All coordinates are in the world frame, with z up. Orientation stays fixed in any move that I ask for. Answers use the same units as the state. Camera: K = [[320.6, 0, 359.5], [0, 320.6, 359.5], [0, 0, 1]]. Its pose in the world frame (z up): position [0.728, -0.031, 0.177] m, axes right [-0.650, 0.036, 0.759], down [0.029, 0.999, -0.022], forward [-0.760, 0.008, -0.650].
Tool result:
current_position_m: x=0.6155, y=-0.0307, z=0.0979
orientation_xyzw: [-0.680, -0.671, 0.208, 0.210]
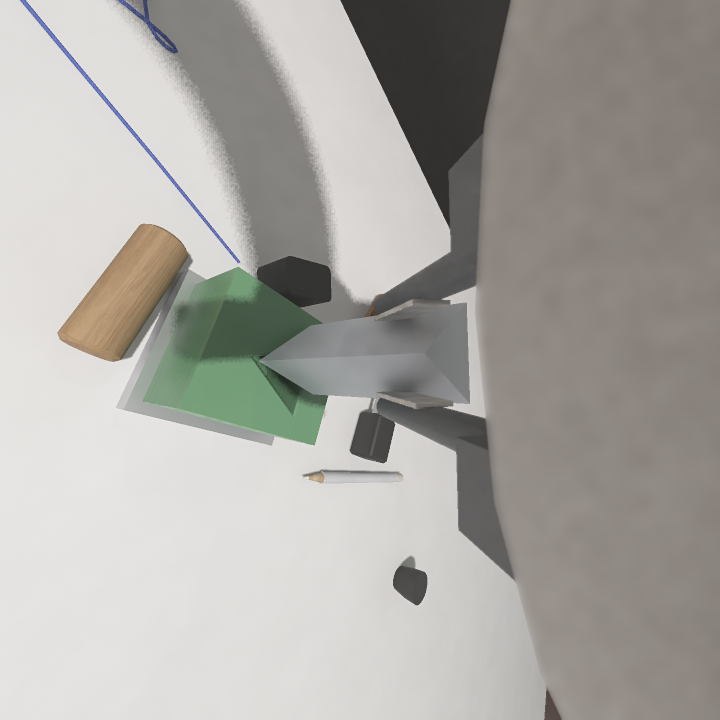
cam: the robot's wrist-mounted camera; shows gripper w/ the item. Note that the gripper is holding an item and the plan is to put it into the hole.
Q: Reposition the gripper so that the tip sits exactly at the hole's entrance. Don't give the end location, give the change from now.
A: x=0.0030, y=0.0071, z=-0.0026

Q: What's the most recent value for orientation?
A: [-0.680, -0.671, 0.208, 0.210]
